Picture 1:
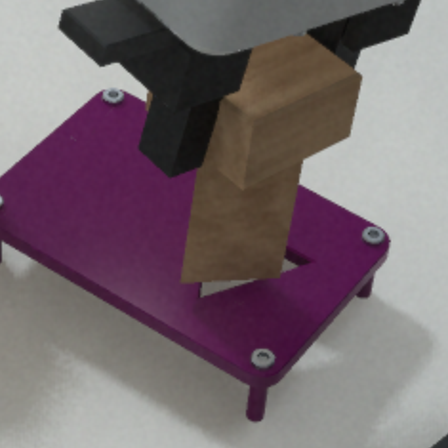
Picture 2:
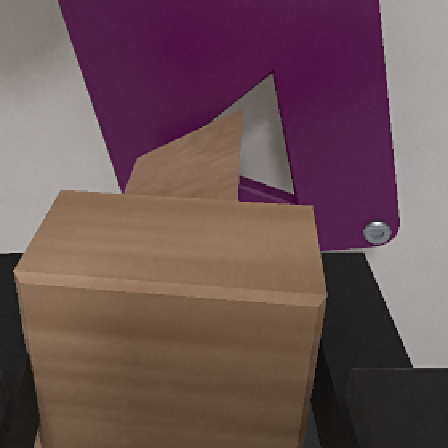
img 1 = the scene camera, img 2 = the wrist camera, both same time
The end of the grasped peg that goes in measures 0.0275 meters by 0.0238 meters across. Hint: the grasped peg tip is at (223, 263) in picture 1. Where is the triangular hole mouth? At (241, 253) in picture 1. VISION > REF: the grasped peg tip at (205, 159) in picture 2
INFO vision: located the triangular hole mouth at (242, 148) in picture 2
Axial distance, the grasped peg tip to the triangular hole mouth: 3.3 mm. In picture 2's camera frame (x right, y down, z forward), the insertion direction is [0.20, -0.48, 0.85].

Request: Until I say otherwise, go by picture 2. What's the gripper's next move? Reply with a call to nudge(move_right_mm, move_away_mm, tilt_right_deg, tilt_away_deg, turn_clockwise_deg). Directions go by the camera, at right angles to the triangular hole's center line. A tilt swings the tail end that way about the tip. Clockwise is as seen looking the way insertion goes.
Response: nudge(7.8, -3.8, -5, 3, -14)

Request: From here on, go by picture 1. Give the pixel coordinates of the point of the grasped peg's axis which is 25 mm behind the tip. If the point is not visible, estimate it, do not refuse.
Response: (235, 194)

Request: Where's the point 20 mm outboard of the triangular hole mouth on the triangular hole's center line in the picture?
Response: (247, 202)

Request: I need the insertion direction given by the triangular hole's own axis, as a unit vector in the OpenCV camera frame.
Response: [-0.08, 0.70, 0.71]

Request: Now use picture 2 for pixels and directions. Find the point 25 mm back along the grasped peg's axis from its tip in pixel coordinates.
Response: (195, 216)

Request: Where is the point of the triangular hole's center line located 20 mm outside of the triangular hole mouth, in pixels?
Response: (232, 192)

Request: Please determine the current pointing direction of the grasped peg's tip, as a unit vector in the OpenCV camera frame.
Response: [0.11, -0.47, 0.88]

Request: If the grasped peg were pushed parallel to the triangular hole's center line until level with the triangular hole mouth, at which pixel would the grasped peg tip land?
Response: (207, 153)

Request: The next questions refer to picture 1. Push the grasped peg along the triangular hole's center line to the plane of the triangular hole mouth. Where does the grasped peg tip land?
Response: (223, 271)

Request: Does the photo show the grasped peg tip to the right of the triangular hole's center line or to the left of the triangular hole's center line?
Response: Left

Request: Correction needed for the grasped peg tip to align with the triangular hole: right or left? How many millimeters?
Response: 4 mm right

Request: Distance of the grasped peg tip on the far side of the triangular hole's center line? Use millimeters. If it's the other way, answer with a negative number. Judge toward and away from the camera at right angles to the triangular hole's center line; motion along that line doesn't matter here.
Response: -7
